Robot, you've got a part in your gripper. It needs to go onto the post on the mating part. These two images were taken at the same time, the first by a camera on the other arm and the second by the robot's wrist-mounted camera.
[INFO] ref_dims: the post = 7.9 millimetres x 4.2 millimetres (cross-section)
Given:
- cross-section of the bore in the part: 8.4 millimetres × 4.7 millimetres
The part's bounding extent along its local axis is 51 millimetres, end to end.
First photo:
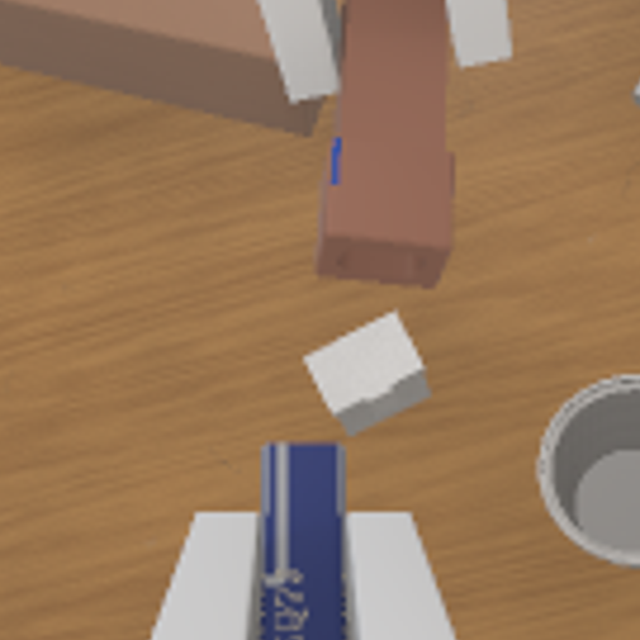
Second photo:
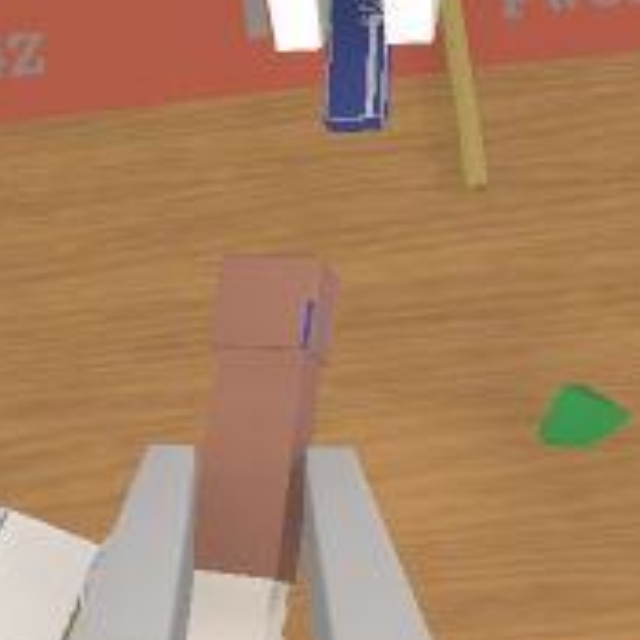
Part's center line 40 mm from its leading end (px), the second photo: (236, 606)
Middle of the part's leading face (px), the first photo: (381, 263)
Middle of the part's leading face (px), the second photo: (282, 268)
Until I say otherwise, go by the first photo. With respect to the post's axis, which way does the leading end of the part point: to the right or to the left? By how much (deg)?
Left, 4°
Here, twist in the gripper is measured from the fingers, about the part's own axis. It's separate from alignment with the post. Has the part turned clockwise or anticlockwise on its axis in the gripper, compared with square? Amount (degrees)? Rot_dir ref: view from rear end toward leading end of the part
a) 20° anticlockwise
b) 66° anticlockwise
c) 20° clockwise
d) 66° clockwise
a
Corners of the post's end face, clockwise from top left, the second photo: (322, 118), (385, 115), (389, 130), (327, 132)
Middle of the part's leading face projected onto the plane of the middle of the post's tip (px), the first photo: (386, 442)
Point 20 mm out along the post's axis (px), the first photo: (303, 268)
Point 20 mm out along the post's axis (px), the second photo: (349, 277)
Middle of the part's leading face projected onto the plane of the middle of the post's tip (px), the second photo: (291, 120)
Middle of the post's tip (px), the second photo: (356, 124)
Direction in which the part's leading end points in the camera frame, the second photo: [0.14, -0.95, 0.26]
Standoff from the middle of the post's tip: 19.5 mm
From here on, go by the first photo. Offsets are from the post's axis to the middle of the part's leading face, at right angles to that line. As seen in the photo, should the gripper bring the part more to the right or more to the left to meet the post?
It should bring it more to the left.
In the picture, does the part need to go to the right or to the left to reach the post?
It needs to go to the left.
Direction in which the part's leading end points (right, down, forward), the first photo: [-0.07, 0.91, -0.40]
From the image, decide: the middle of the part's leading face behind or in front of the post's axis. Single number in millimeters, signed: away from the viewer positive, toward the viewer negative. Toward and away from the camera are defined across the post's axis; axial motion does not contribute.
-1.8
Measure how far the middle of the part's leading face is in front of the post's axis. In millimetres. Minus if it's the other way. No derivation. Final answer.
+1.8
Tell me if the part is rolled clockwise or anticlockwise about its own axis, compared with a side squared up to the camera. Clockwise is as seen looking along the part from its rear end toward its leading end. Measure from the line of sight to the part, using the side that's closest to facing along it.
Anticlockwise
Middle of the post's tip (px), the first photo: (303, 451)
